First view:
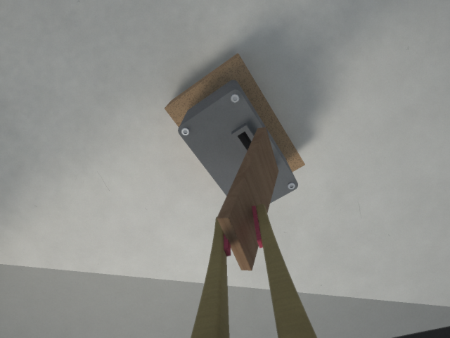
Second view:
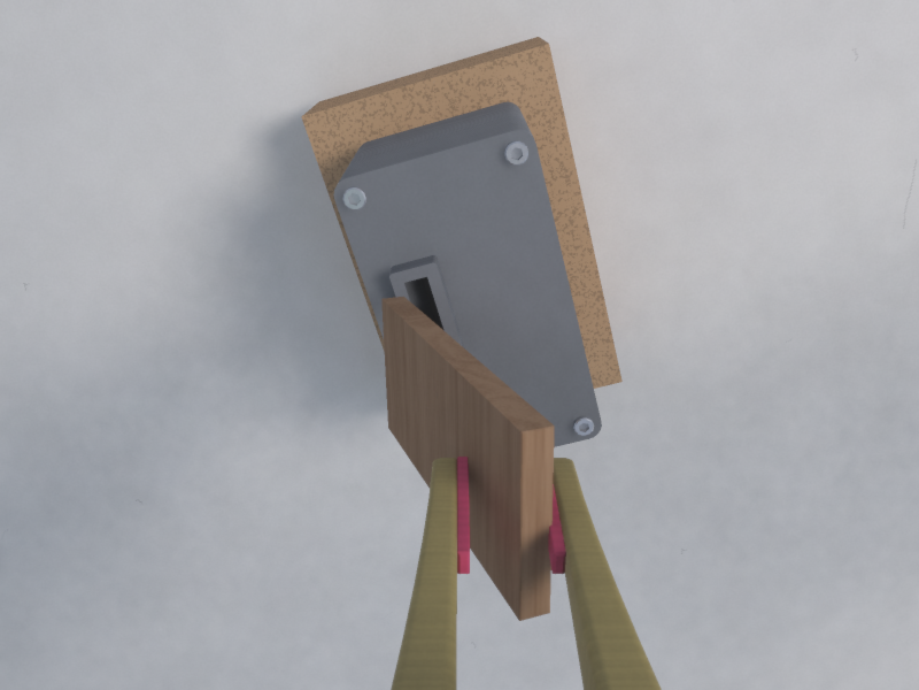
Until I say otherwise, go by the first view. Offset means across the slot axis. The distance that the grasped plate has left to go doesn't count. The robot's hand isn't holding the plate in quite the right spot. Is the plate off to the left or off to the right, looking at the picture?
It's off to the right.
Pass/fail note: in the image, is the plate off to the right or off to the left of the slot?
Off to the right
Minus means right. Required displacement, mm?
10.5 mm
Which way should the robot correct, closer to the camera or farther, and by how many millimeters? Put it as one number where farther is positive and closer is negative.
+2.6 mm
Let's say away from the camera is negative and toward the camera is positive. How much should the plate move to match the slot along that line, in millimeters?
-2.6 mm
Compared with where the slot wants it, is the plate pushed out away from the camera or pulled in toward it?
Pulled in
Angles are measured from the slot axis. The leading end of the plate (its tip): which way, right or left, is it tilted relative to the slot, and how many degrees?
Right, 20°
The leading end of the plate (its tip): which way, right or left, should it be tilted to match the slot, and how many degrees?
Left, 20°
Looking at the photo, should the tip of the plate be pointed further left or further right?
It should be pointed further left.
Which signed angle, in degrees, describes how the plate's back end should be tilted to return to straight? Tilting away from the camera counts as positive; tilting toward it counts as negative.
-6°
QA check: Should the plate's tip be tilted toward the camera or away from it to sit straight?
The tip should be tilted 6° away from the camera.
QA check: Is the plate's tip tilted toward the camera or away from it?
The tip is tilted 6° toward the camera.
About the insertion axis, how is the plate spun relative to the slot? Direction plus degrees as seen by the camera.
CW 16°
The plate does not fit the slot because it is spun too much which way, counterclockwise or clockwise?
clockwise
